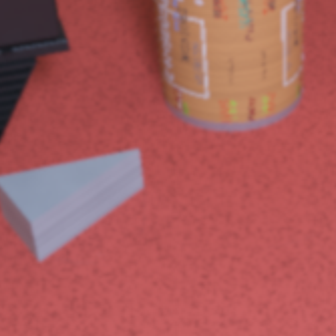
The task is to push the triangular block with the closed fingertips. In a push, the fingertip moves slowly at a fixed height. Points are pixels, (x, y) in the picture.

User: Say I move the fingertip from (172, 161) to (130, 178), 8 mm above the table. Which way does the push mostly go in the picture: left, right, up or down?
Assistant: left

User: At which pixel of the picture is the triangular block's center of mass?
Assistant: (59, 201)

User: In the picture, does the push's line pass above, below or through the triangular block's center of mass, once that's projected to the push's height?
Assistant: Through it

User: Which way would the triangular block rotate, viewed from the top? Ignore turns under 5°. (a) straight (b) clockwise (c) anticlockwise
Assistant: a
